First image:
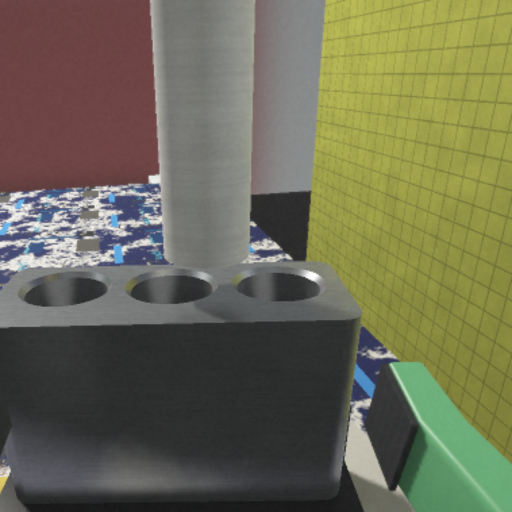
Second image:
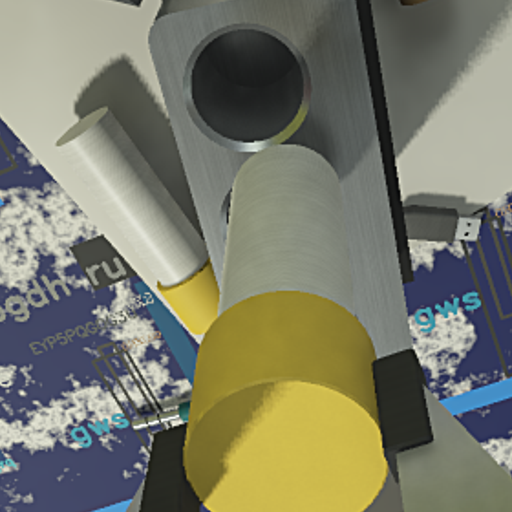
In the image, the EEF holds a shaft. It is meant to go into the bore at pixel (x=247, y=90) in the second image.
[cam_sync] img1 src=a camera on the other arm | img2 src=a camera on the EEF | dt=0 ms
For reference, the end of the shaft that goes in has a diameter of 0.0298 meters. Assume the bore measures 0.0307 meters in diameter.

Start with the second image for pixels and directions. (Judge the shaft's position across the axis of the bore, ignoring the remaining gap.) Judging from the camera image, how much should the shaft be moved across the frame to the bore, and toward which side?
12.0 mm toward the left

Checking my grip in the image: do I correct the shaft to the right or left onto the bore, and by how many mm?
Left, 12.0 mm

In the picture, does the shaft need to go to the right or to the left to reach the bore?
It needs to go to the left.

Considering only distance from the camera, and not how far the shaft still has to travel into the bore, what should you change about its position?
Move it closer to the camera

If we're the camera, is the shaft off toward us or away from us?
away from us

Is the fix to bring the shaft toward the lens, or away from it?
Toward the lens, 24.2 mm.
